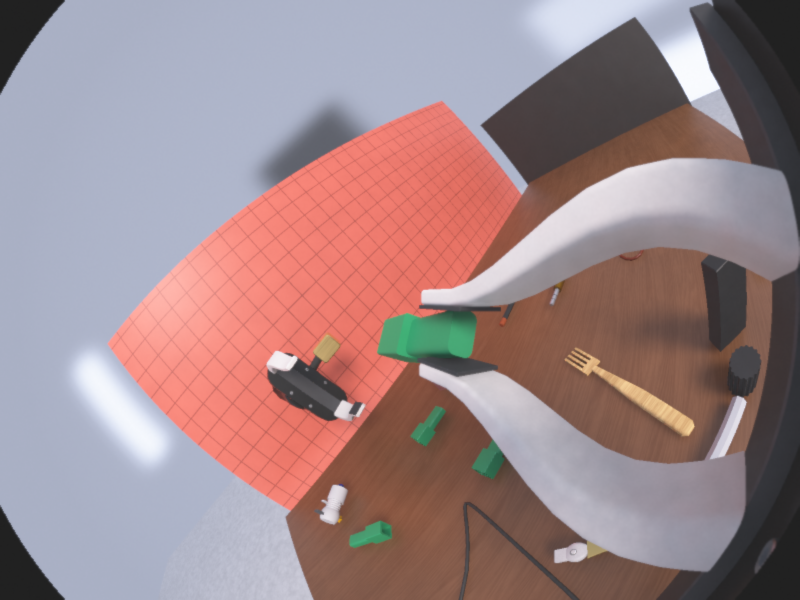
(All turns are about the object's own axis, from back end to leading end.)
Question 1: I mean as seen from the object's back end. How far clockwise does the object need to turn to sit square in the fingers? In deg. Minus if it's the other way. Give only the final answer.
-18
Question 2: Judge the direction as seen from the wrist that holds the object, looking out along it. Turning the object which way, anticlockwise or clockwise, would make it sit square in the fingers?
anticlockwise
